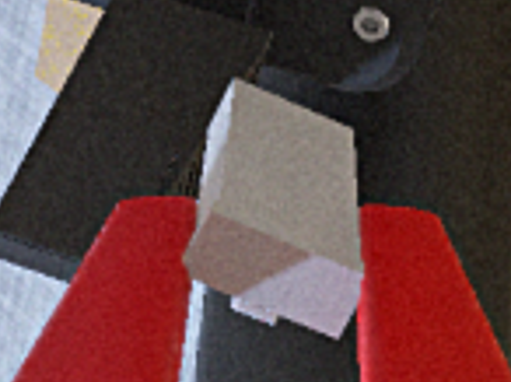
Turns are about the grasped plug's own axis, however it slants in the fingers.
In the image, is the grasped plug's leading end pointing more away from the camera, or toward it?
away

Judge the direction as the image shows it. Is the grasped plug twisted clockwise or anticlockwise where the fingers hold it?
clockwise

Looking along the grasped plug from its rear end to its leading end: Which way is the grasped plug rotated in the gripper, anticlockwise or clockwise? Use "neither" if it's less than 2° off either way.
clockwise
